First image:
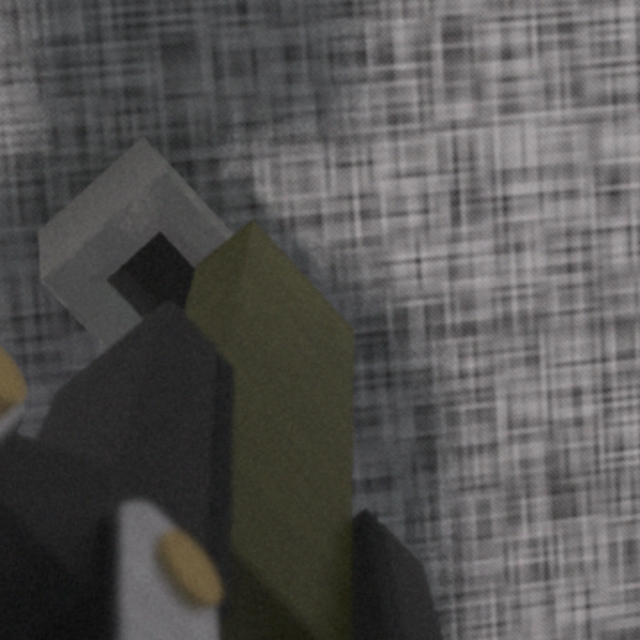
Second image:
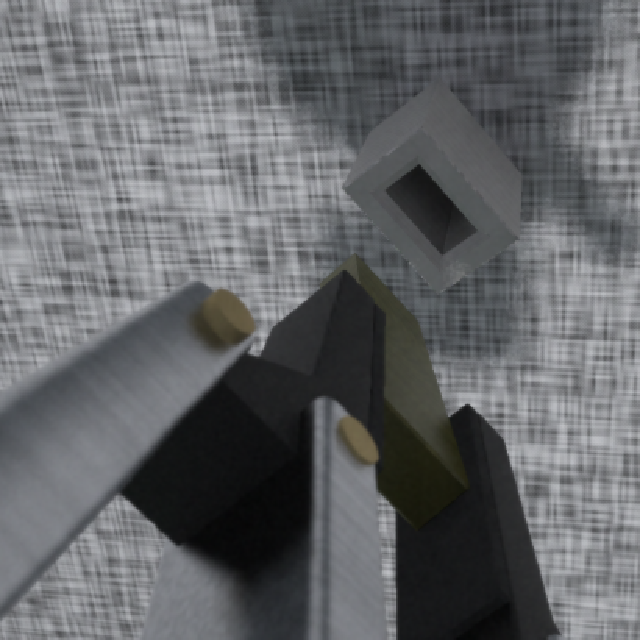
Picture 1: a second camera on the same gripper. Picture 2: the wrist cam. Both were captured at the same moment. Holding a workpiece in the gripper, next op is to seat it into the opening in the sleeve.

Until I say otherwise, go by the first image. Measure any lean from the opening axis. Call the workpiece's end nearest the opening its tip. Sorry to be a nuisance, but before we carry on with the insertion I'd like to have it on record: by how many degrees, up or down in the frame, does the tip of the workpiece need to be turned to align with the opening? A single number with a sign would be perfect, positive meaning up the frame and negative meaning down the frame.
-12°
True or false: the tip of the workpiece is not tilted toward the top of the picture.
False
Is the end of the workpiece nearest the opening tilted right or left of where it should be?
right
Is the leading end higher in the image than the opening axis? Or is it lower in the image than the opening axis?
higher
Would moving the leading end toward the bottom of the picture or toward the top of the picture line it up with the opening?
down
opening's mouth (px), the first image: (182, 309)
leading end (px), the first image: (276, 294)
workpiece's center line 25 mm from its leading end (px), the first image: (260, 409)
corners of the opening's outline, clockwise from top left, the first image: (107, 283), (161, 233), (255, 335), (202, 383)
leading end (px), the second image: (369, 301)
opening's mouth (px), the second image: (430, 214)
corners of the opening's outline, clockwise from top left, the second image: (382, 194), (418, 167), (477, 235), (441, 259)
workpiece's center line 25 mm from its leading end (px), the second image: (378, 357)
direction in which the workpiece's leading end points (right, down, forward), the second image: [-0.08, -0.19, 0.98]
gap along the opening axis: 22.6 mm
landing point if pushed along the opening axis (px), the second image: (388, 243)
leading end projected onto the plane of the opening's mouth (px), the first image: (245, 253)
